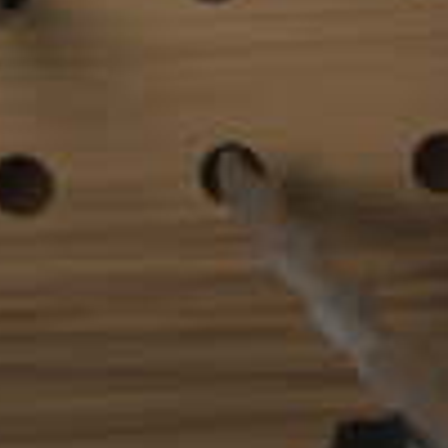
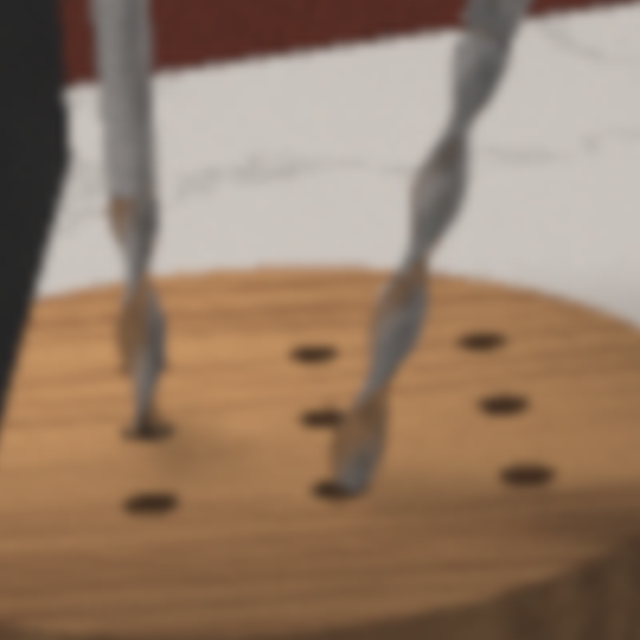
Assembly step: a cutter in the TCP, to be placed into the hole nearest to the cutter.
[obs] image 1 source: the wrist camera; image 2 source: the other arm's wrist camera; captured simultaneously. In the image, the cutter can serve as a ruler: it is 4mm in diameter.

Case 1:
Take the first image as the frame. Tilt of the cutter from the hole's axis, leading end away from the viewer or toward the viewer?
Away
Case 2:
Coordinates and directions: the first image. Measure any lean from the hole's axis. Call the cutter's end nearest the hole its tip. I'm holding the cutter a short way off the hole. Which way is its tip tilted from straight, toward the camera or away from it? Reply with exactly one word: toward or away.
away
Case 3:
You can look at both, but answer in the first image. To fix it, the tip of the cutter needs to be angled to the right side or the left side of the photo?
It needs to be angled to the right side.
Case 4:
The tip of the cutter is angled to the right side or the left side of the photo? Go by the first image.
It is angled to the left side.
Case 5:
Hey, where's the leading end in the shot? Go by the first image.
(239, 174)
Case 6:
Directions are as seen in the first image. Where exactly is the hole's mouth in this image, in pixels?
(232, 175)
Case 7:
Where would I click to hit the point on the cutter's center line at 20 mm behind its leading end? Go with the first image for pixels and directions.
(321, 273)
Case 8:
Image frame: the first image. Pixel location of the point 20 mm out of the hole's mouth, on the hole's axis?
(199, 290)
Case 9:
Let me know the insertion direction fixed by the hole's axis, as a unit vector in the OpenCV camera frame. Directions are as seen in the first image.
[0.00, -0.33, 0.95]
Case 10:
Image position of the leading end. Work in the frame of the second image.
(346, 481)
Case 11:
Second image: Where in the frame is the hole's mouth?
(339, 489)
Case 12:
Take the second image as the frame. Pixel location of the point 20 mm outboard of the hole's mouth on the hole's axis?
(328, 231)
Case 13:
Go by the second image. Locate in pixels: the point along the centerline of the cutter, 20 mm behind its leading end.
(426, 230)
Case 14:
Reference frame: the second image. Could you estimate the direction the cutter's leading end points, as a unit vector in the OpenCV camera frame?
[-0.30, 0.93, 0.20]
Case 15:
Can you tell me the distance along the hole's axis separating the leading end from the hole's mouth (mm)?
0.5
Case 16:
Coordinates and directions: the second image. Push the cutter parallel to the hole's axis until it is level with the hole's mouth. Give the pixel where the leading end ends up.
(346, 487)
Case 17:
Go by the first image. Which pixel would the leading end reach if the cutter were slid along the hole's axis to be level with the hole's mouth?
(239, 171)
